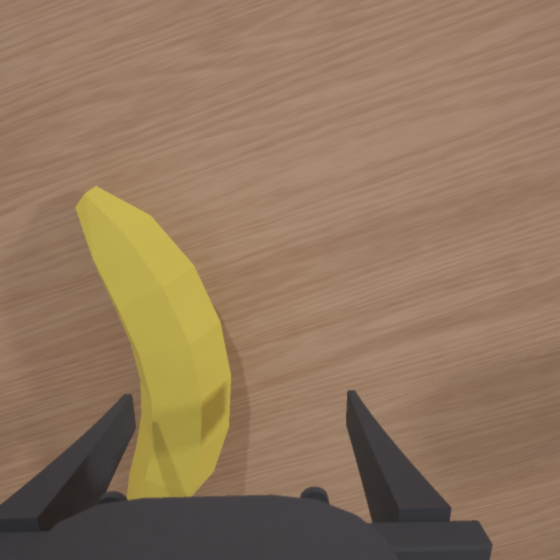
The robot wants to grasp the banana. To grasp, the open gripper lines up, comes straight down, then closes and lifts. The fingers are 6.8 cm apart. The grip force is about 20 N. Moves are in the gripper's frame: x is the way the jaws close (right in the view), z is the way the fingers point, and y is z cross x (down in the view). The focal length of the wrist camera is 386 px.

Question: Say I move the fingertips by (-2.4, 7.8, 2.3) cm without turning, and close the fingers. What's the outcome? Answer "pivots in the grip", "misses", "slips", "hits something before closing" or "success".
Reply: misses
